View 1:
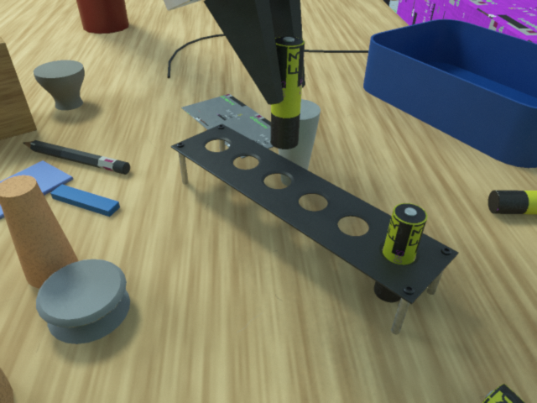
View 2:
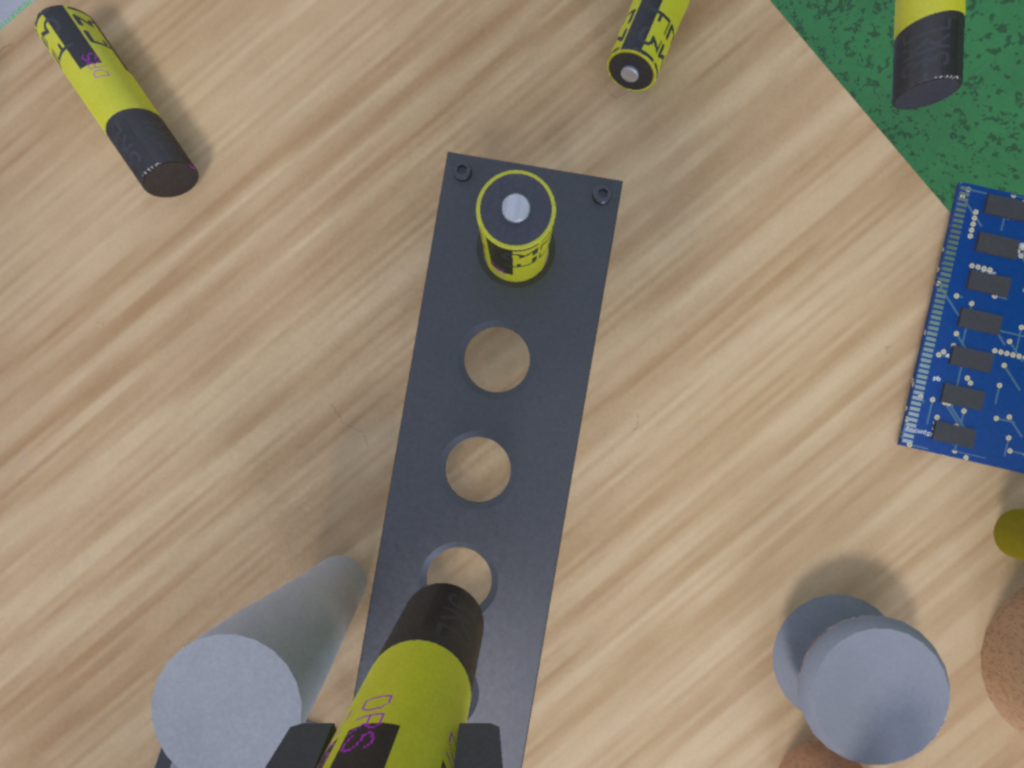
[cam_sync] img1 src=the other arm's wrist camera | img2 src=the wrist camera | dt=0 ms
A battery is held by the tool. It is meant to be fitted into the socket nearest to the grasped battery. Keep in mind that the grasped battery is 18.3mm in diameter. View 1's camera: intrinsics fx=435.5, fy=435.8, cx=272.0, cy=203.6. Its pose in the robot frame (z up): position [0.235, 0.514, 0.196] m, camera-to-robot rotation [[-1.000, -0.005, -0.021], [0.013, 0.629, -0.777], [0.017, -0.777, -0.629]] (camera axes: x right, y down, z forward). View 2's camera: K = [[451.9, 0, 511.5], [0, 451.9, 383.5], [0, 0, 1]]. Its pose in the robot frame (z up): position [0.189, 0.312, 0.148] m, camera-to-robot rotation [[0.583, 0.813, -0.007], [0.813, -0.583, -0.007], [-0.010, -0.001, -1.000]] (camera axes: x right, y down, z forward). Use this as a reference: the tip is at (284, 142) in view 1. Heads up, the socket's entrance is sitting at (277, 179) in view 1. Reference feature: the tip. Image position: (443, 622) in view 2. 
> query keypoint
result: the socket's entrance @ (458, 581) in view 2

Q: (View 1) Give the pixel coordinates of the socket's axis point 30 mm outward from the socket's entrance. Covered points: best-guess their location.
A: (278, 143)

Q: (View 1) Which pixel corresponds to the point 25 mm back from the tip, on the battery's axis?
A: (285, 107)

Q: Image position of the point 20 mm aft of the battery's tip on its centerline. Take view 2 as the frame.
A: (421, 684)

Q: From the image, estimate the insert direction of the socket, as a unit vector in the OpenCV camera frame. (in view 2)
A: [0.01, 0.00, 1.00]

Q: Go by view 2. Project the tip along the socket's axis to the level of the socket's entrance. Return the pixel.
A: (461, 564)

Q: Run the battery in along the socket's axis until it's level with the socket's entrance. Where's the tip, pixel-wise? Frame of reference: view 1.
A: (282, 182)

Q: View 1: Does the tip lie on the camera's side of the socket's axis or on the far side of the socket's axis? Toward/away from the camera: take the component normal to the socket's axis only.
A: Camera's side

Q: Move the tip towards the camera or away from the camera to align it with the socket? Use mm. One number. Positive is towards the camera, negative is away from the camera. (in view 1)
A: -3

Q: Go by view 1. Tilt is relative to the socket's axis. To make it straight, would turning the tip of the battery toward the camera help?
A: No

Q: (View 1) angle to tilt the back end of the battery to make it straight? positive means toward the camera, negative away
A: +2°

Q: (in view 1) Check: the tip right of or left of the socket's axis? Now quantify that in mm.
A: 4 mm right

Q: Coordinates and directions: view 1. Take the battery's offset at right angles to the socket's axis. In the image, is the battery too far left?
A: No

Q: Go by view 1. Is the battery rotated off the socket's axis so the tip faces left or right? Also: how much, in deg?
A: 0 degrees

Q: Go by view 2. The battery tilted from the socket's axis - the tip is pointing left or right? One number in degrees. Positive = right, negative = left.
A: +2

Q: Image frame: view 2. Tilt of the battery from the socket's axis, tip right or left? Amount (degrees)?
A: 2 degrees right
